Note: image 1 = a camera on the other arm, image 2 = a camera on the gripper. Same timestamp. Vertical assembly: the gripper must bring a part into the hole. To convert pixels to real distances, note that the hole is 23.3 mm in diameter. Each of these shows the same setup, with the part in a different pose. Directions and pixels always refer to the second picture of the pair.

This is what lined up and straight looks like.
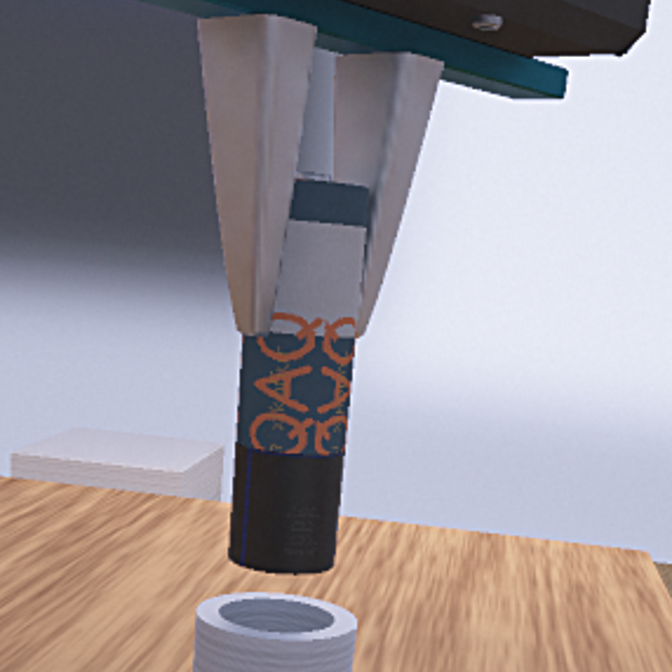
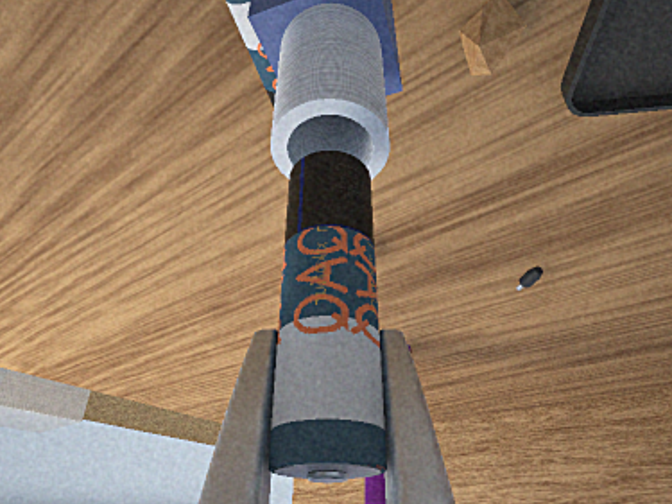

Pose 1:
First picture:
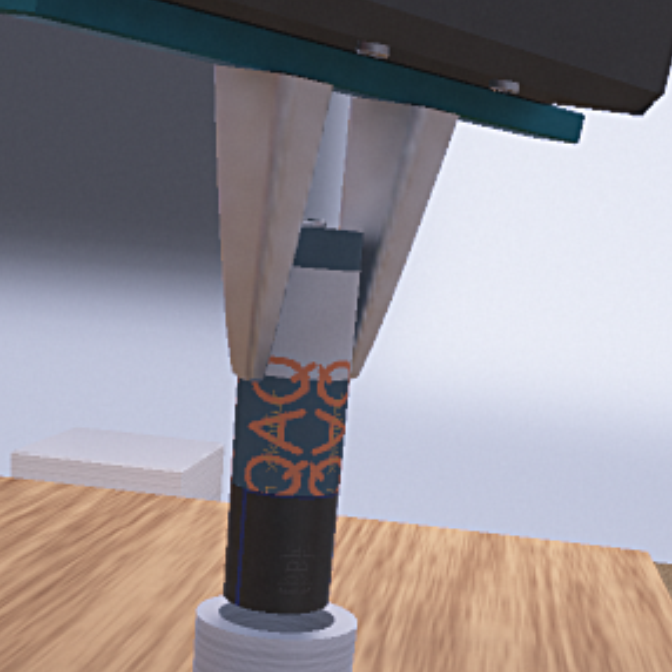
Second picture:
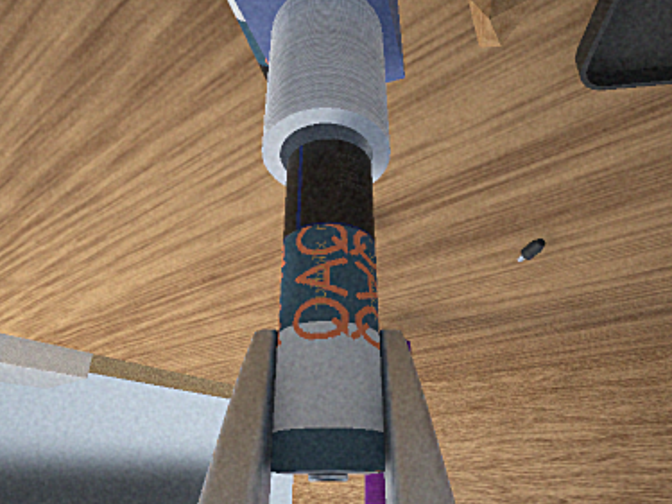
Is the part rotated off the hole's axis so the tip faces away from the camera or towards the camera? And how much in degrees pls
0.0°

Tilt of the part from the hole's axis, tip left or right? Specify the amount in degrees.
0.0°
